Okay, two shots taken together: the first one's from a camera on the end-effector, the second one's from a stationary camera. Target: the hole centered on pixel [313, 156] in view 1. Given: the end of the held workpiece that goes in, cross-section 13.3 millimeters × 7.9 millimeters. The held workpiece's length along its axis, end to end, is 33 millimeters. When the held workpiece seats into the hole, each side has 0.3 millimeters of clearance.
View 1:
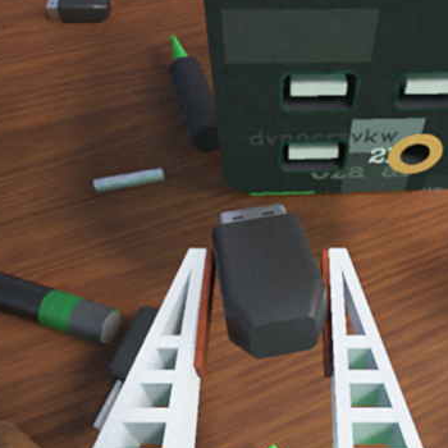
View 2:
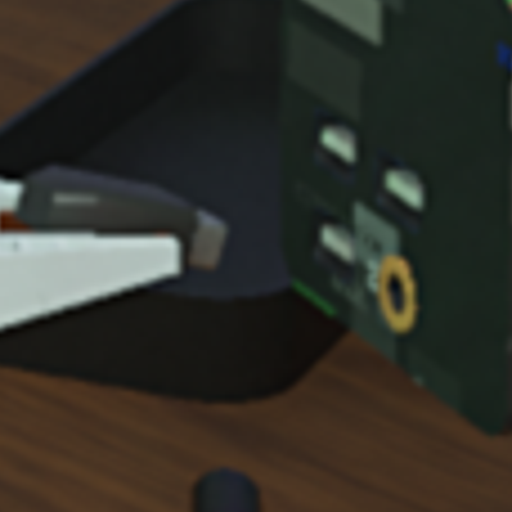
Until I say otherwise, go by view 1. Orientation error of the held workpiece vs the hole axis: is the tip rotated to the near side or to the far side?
far side
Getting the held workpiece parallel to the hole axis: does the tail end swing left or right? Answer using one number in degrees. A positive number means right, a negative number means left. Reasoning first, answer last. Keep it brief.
Tip at (252, 224)
30 mm back along its center line: (280, 325)
If it were straight, that would be at (257, 363)
The difference has a component of 27.7 px right
At about 6.09 px/mm, that's 27.7 / 6.09 = 4.5 mm
Its tail end leans asin(4.5 / 30) = 9° that way, so its tip points left
So: -9
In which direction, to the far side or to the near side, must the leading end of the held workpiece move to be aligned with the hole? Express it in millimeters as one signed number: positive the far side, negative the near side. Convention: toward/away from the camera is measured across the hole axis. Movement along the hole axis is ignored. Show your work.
View 1: tip at (252, 224), hole at (313, 156)
View 2: tip at (200, 237), hole at (333, 245)
Let g be the gap along the axis, d the offset away from view 1's camera, and s the offset to the right in view 1
s ≈ -13.7 mm
In view 1 it looks 11.7 mm out along the axis: 0.72 g + 0.7 d + 0.05 s = 11.7
In view 2 it looks -4.2 mm across the axis (down is positive): 0.95 d + 0.32 s = -4.2
Solving: g = 17.0 mm, d = 0.2 mm
So: -0.2
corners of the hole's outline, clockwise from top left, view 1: (282, 143), (347, 141), (343, 169), (281, 171)
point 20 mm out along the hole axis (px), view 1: (322, 230)
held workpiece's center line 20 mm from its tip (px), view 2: (100, 217)
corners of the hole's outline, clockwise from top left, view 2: (314, 207), (352, 235), (351, 284), (314, 255)
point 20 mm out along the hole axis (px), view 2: (218, 260)
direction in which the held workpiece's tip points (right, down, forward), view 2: [0.90, 0.20, 0.38]
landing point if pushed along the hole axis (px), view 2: (296, 224)
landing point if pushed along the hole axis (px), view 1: (250, 162)
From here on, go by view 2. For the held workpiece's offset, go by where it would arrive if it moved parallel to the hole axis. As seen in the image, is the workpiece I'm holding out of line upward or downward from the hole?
upward
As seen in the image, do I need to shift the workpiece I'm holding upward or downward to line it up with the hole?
downward
